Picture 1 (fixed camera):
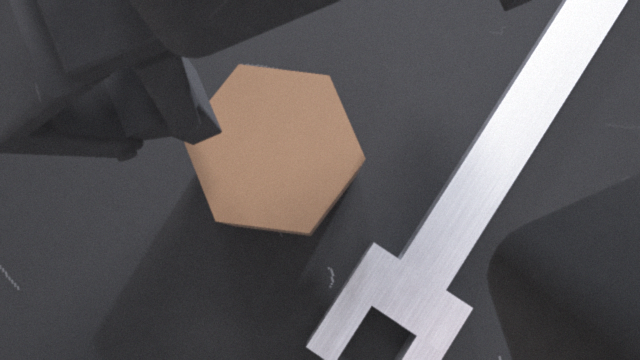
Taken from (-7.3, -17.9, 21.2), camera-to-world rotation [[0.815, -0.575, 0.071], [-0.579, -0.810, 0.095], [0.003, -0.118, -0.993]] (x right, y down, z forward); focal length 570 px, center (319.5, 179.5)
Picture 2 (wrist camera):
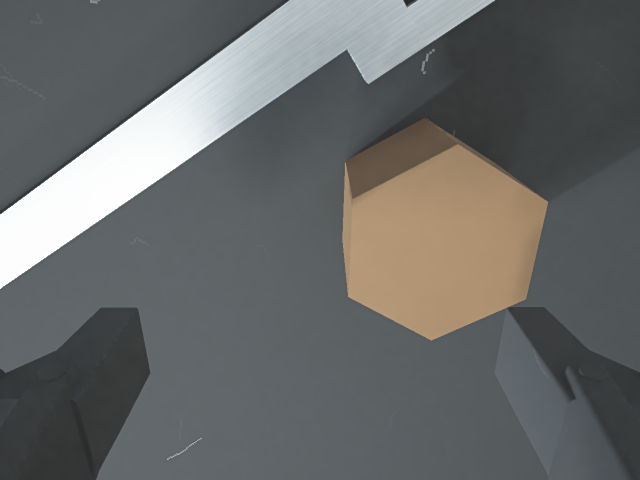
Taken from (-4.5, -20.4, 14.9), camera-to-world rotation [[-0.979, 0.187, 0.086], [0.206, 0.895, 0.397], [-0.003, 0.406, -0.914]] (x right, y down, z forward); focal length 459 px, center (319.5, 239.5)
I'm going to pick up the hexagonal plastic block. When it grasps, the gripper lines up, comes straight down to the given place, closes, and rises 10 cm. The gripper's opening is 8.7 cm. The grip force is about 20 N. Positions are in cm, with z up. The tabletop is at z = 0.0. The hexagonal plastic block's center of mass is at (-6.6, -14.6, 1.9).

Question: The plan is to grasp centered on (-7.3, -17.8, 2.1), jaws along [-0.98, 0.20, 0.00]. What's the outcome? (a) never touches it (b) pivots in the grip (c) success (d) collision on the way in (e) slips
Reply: e
